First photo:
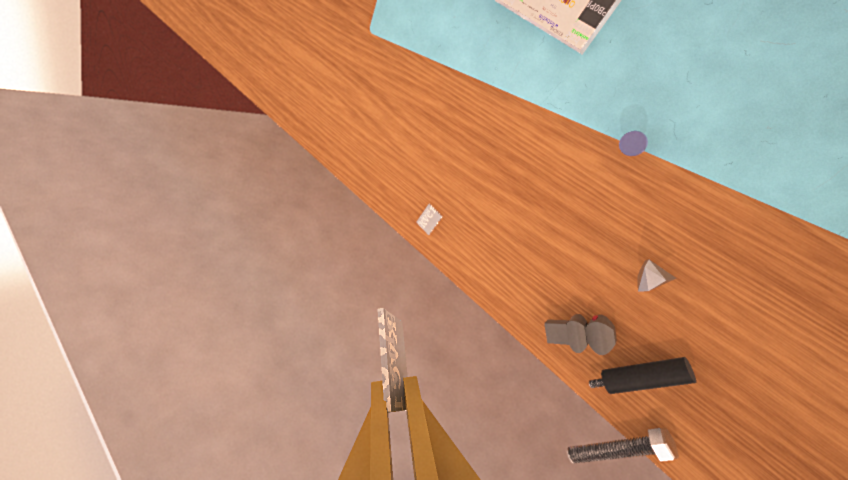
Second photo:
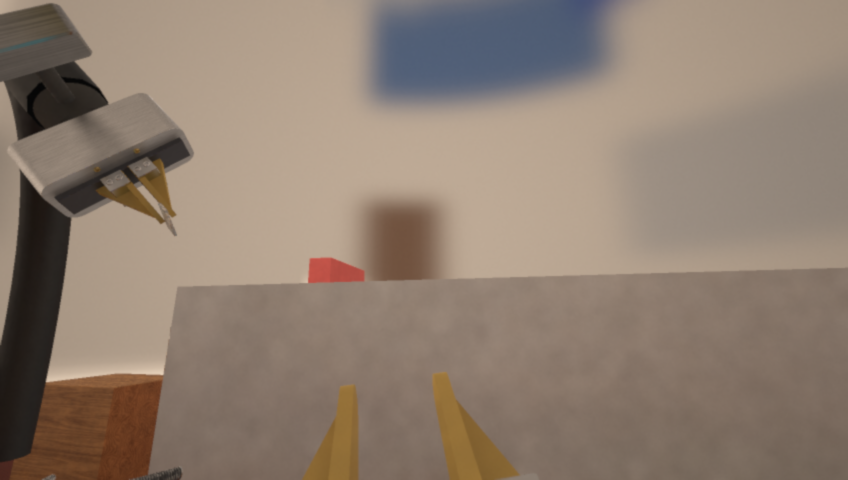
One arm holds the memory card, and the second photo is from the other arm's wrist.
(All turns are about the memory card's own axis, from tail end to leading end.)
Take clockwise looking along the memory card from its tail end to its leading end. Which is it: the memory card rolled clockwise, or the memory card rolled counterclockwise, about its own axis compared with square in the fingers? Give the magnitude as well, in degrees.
counterclockwise, 16°
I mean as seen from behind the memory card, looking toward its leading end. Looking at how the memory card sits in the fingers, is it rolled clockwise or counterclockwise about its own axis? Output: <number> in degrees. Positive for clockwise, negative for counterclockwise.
-16
